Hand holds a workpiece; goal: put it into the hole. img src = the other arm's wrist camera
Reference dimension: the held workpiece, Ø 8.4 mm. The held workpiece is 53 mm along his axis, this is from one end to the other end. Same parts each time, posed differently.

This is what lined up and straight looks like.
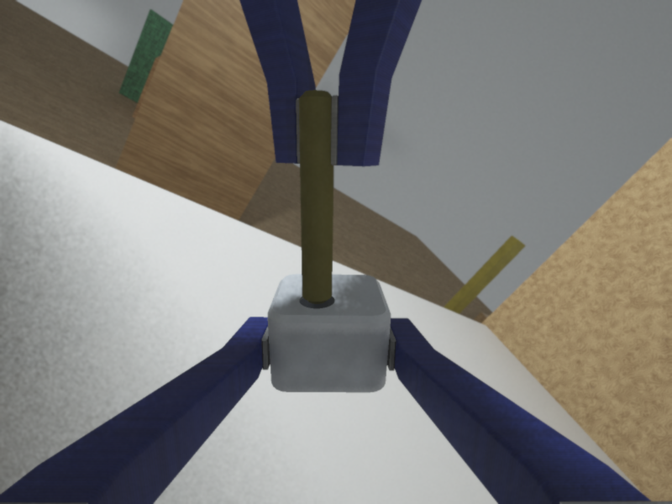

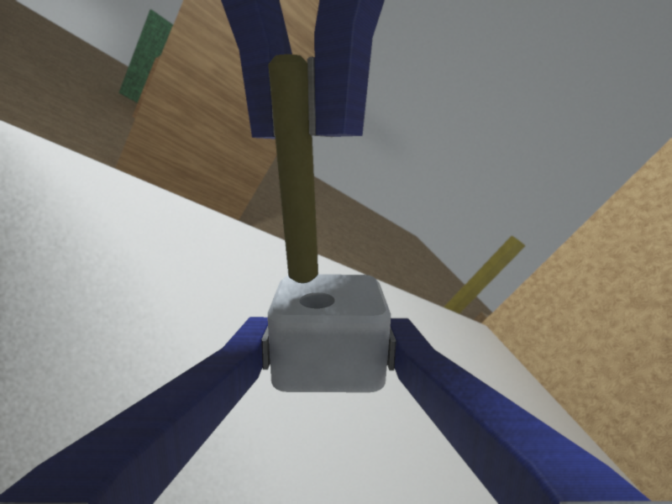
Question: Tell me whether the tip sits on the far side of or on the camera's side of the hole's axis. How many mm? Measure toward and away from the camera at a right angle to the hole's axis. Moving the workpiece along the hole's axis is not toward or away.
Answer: far side, 1.0 mm
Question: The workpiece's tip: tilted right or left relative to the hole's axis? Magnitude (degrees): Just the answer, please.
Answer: right, 3 degrees
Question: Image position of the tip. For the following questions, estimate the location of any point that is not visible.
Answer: [303, 278]
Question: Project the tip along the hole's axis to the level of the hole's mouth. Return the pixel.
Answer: [304, 298]

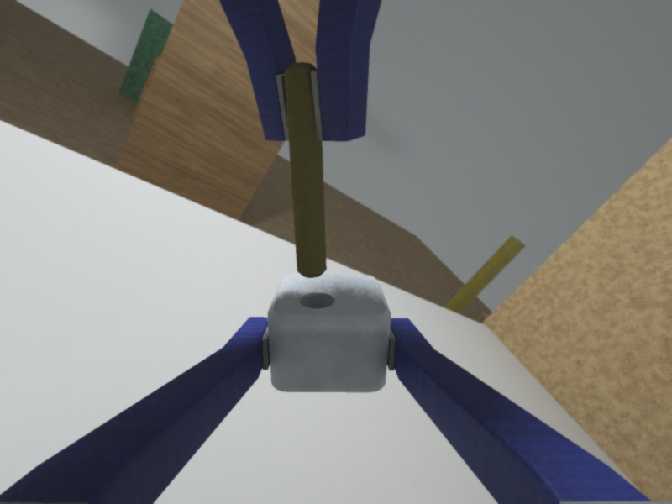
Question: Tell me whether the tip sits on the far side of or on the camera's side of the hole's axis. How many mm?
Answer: far side, 3.1 mm
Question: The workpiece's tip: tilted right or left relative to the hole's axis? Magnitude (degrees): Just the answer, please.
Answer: right, 2 degrees
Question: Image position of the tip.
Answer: [312, 274]
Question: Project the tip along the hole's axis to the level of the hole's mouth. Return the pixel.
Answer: [312, 295]

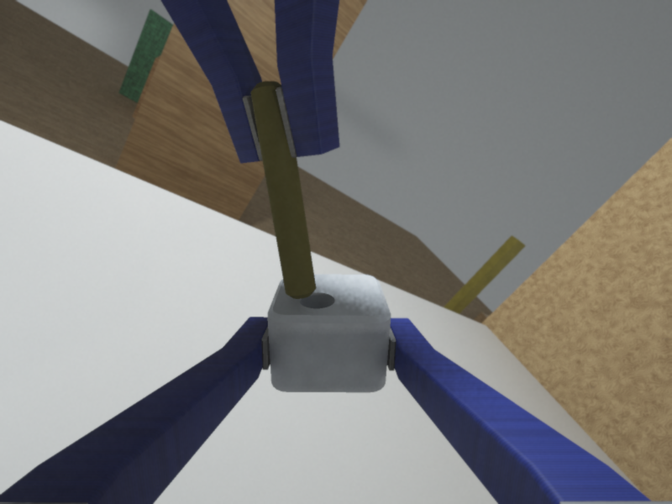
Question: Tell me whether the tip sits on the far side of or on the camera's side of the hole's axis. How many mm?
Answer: camera's side, 2.3 mm
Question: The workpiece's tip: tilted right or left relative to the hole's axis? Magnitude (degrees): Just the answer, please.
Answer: right, 8 degrees
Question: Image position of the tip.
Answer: [301, 295]
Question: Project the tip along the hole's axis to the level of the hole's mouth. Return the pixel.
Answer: [301, 304]

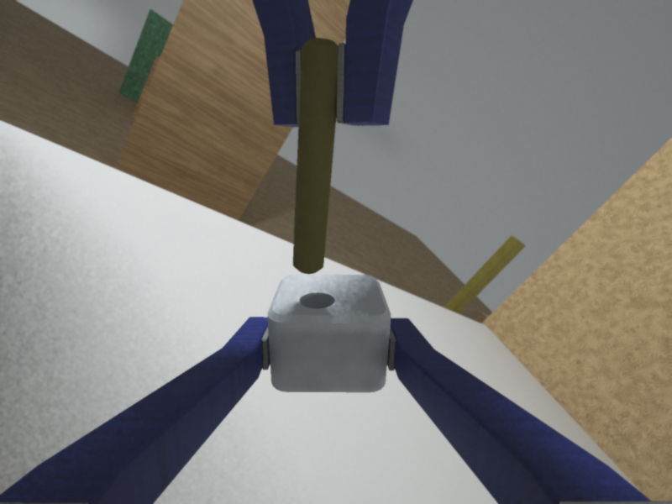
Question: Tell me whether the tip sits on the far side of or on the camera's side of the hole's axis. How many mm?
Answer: camera's side, 0.2 mm
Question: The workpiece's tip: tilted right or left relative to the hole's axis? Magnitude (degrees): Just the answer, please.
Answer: left, 4 degrees
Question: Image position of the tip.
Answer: [307, 269]
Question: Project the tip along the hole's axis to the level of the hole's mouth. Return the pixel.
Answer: [308, 300]

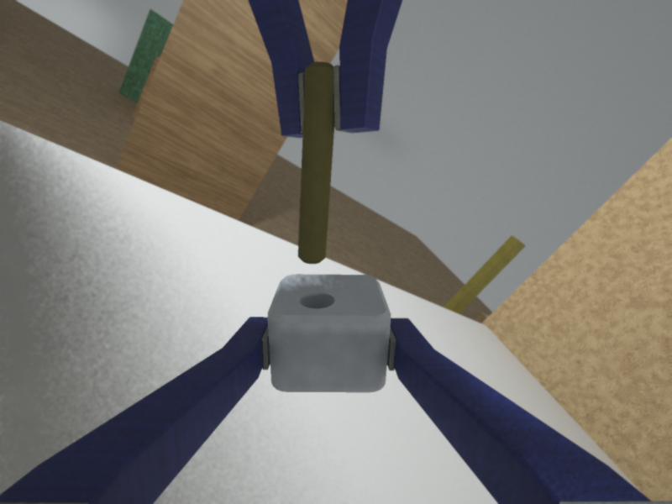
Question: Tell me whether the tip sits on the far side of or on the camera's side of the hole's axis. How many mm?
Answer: far side, 9.5 mm
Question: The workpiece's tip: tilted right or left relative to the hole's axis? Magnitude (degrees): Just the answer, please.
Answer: left, 3 degrees
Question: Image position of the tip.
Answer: [311, 261]
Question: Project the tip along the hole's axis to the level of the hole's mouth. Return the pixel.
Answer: [311, 286]

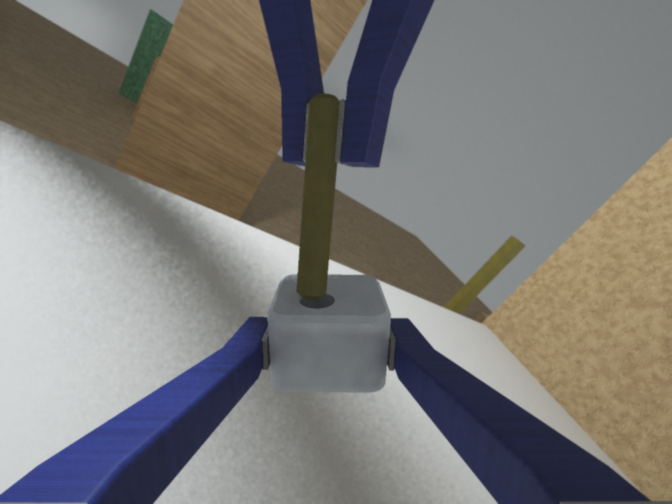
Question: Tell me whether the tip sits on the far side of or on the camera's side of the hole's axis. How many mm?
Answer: camera's side, 0.3 mm
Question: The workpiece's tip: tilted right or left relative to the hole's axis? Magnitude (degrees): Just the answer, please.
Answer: left, 5 degrees
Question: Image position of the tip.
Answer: [310, 297]
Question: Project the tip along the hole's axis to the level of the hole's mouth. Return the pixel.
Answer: [310, 300]

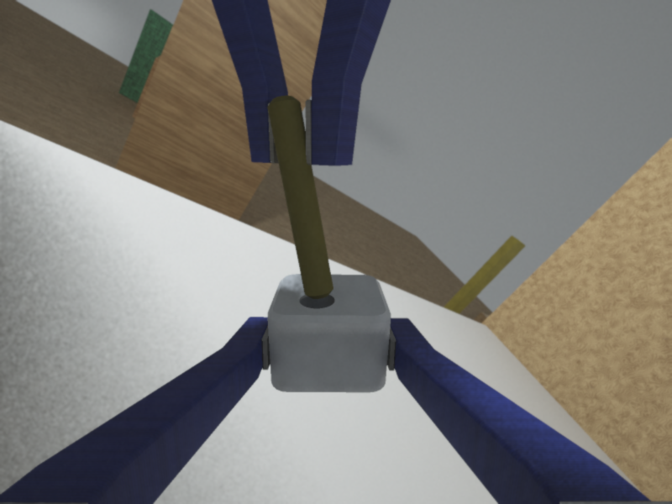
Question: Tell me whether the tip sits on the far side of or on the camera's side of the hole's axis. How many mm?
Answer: far side, 1.5 mm
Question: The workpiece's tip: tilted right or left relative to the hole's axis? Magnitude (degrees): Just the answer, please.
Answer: right, 10 degrees
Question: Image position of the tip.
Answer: [319, 295]
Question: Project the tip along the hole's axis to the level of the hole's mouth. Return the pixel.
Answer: [319, 297]
